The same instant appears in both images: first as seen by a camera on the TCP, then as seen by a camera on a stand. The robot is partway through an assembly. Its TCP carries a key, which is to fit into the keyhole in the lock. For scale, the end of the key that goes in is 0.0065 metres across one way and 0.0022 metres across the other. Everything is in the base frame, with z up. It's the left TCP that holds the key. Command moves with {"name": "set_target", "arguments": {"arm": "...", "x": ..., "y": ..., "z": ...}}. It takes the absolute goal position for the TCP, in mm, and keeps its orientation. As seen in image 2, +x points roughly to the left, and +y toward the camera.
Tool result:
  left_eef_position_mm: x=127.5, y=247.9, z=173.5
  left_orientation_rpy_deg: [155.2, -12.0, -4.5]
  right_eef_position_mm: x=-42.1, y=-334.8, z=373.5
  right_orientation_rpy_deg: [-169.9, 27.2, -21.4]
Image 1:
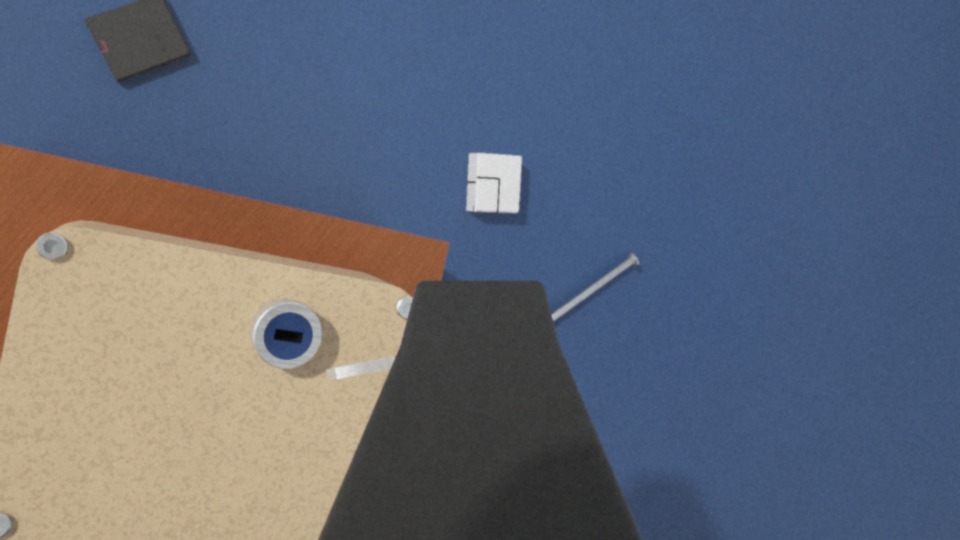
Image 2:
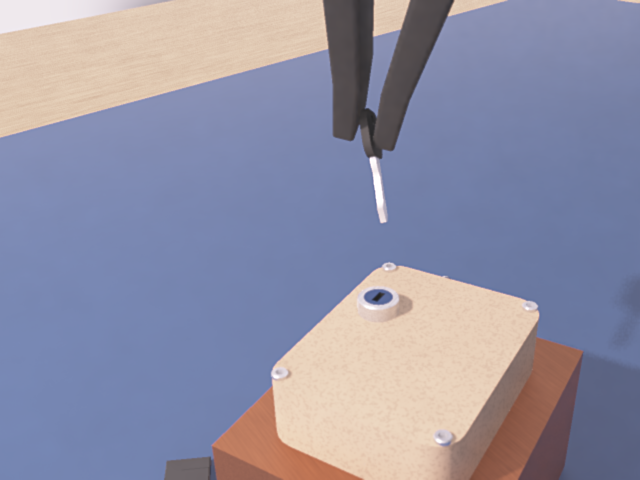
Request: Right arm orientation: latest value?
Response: [-169.9, 27.2, -21.4]

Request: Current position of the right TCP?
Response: x=-42.1, y=-334.8, z=373.5

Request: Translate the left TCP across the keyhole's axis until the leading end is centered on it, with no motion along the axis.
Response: {"name": "set_target", "arguments": {"arm": "left", "x": 129.6, "y": 250.6, "z": 173.5}}

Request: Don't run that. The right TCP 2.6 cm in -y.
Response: {"name": "set_target", "arguments": {"arm": "right", "x": -42.1, "y": -360.8, "z": 373.5}}
